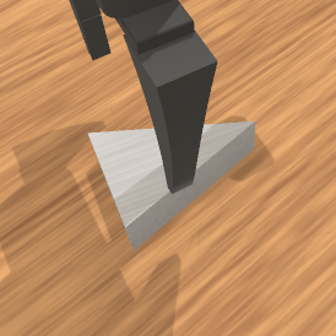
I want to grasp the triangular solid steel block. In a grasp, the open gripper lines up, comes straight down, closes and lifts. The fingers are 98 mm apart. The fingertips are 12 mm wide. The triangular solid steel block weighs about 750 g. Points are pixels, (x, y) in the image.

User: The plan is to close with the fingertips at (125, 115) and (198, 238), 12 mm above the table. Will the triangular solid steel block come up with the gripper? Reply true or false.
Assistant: true
